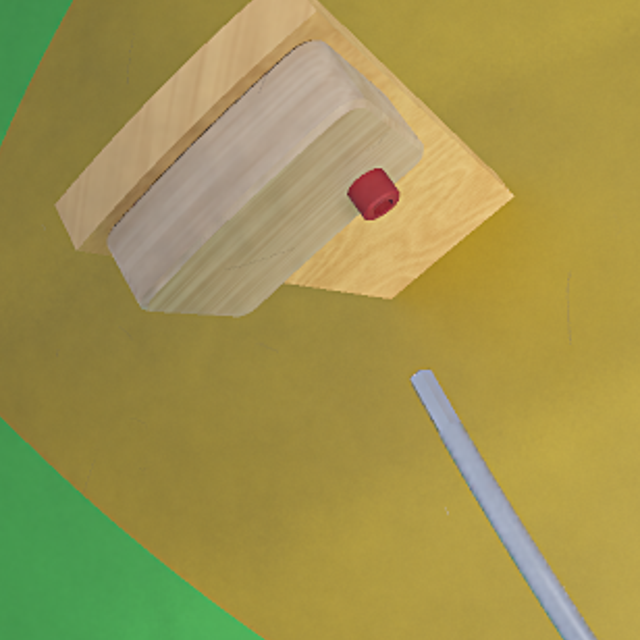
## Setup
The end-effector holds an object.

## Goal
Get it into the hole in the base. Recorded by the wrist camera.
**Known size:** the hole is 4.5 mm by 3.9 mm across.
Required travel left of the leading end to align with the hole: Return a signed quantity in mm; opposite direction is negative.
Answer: -11.1
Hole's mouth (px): (383,207)
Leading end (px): (420,375)

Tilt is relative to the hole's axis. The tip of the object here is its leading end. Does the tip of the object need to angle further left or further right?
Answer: Further left

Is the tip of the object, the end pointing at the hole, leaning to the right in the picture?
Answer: Yes

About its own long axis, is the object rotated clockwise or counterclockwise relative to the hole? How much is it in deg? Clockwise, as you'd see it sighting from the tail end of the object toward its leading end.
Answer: Hard to tell from this view: somewhere between 29.0 degrees clockwise and 9.0 degrees counterclockwise. A closer look or another angle would help.

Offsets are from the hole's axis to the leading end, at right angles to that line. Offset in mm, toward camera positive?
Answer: 11.4 mm

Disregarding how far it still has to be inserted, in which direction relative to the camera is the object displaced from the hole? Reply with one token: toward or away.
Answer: toward
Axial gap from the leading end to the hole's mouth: 28.8 mm

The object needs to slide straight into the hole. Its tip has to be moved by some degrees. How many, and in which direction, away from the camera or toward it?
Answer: 19.8 degrees, toward the camera.

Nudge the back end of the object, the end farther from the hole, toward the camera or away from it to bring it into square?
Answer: Away from it
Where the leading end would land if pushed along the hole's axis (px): (314,227)
